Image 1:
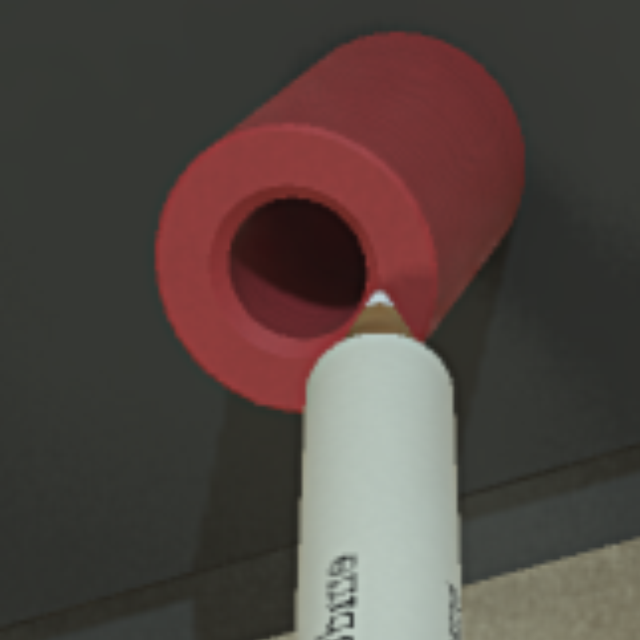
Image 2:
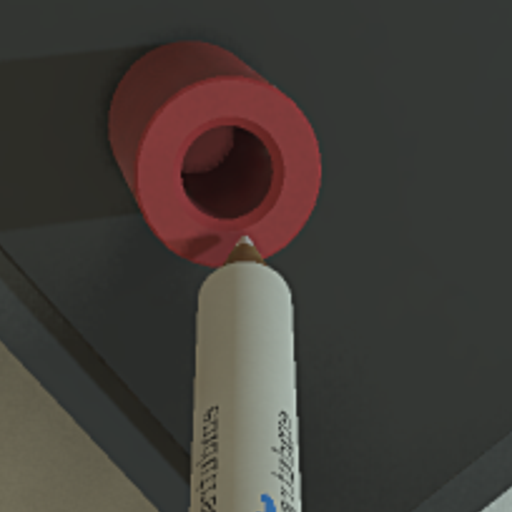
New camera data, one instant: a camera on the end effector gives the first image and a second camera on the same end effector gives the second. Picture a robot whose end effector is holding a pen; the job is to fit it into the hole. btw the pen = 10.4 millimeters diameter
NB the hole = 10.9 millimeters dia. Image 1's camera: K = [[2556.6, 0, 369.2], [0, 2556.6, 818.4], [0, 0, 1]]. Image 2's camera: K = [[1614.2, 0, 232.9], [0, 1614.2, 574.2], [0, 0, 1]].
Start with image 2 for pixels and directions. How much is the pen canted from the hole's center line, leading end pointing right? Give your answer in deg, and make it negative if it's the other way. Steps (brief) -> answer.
Leading end at x=244, y=239
30 mm back along its center line: x=245, y=384
If it were straight, that would be at x=291, y=306
The difference has a component of 43.1 px left
At about 9.68 px/mm, that's 43.1 / 9.68 = 4.5 mm
Its back end leans asin(4.5 / 30) = 9° that way, so its leading end points right
Answer: 9
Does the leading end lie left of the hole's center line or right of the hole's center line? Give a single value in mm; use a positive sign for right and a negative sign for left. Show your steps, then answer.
Leading end at x=244, y=239, hole at x=228, y=174
Gap along the axis ≈ 2.4 mm
Pushed straight in, it lands at x=241, y=235
Its miss has a component of 12.8 px right
Scale that way ≈ 8.4 px/mm
Offset = 12.8 / 8.4 = 1.5 mm
Answer: 1.5
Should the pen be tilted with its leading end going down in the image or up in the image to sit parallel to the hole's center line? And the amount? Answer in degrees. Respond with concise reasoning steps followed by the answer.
Leading end at x=244, y=239
30 mm back along its center line: x=245, y=384
If it were straight, that would be at x=291, y=306
The difference has a component of 80.6 px down in the image
At about 9.51 px/mm, that's 80.6 / 9.51 = 8.5 mm
Its back end leans asin(8.5 / 30) = 16° that way, so its leading end points up in the image
Answer: 16 degrees down
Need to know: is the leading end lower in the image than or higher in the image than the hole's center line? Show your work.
Leading end at x=244, y=239, hole at x=228, y=174
Gap along the axis ≈ 2.4 mm
Pushed straight in, it lands at x=241, y=235
Its miss has a component of 60.9 px down in the image
Scale that way ≈ 8.54 px/mm
Offset = 60.9 / 8.54 = 7.1 mm
Answer: Lower
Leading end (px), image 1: x=379, y=297
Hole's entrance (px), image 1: x=293, y=273
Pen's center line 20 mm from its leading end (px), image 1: x=379, y=443
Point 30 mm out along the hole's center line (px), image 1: x=174, y=396
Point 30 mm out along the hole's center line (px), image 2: x=273, y=230
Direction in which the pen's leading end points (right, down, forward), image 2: [0.00, -0.65, 0.76]
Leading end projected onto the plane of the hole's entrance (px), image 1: x=386, y=288
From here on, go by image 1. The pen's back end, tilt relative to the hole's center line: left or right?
Right
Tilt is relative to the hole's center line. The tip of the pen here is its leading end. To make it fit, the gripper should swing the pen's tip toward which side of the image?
Right
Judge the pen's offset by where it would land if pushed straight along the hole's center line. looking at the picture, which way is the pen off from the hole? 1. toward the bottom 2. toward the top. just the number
1
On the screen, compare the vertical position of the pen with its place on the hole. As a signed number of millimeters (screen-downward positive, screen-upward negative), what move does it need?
-0.7 mm
